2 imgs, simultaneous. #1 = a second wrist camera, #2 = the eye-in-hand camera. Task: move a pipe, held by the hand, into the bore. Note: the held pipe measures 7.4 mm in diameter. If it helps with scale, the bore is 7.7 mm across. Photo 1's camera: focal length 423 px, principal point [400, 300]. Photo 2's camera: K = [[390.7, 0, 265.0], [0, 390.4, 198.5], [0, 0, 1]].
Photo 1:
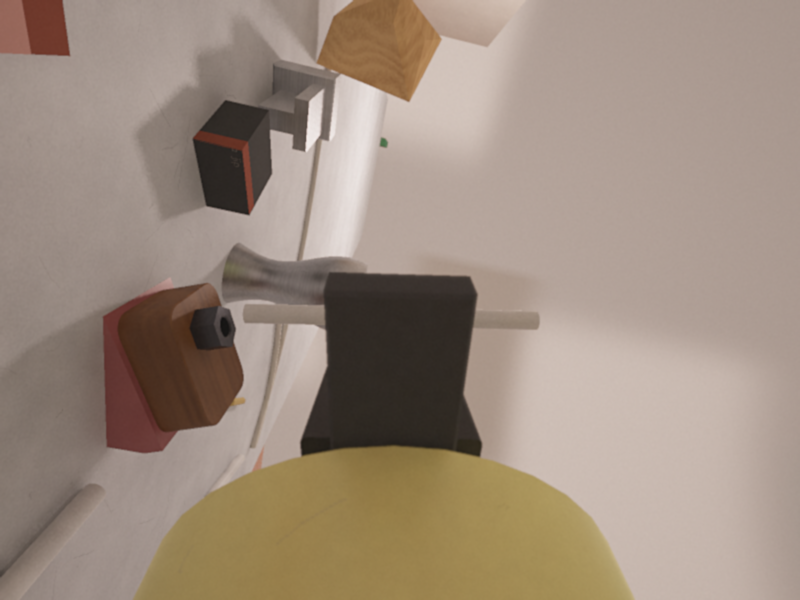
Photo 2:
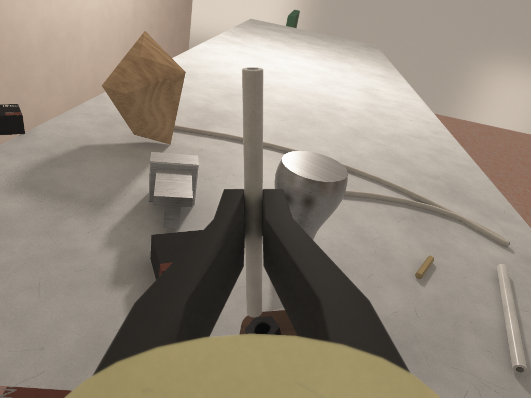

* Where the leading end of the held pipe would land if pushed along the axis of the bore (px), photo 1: [227, 316]
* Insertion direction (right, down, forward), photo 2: [0.20, 0.86, 0.46]
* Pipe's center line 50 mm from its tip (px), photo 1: [378, 316]
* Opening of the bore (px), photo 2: [261, 328]
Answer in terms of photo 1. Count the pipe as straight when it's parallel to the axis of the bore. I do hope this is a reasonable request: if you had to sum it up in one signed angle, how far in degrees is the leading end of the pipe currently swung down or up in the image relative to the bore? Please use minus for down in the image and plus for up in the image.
+10.4°
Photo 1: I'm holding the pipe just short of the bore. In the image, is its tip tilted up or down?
Up
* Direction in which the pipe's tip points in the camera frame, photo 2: [-0.01, 0.89, 0.46]
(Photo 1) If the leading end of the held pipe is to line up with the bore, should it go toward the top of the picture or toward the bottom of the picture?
Down
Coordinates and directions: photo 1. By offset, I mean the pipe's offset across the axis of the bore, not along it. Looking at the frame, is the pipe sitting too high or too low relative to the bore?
Too high
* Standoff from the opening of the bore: 0.0072 m
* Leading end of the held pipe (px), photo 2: [254, 311]
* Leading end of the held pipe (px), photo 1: [245, 313]
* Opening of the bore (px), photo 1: [225, 326]
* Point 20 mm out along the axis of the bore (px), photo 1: [277, 318]
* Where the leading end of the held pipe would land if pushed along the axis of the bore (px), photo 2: [257, 322]
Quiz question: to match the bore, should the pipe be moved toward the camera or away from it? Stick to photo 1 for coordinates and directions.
Toward it
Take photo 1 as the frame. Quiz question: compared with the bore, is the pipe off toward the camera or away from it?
Away from it
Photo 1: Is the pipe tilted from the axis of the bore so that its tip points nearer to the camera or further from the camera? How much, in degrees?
Nearer, 5.8 degrees
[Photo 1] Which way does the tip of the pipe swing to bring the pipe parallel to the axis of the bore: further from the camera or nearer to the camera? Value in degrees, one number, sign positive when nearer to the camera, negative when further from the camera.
-5.8
